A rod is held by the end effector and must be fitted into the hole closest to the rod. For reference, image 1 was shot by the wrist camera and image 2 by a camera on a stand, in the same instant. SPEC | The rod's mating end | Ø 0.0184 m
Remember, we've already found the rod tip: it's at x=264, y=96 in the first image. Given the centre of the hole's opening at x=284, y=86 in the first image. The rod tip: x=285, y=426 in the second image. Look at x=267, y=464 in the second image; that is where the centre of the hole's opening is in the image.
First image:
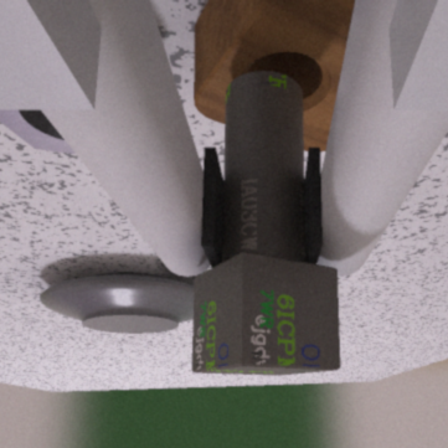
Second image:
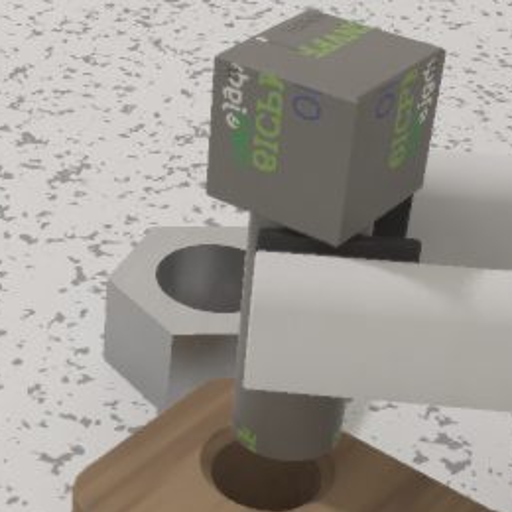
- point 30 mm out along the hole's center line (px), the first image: x=290, y=198
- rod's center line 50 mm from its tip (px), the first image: x=263, y=302
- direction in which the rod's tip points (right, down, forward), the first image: [0.00, -0.98, 0.21]
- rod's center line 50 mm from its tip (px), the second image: x=319, y=150
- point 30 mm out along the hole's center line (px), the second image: x=291, y=317
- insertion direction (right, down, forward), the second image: [-0.04, 0.74, 0.67]
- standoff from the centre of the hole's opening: 5 mm
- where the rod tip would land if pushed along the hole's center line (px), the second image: x=282, y=446
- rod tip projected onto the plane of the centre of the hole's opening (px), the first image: x=263, y=80

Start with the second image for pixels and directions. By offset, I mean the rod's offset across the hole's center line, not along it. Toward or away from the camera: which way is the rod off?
Away from the camera

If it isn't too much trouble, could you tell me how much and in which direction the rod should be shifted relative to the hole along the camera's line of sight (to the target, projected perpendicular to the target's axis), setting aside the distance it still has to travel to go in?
5 mm toward the camera

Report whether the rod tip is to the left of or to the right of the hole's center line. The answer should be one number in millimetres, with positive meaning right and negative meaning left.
2

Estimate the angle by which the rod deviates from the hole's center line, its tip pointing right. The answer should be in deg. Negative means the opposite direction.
2

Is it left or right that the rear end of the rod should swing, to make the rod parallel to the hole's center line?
right

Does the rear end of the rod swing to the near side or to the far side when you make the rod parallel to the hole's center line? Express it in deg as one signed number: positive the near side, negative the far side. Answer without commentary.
2
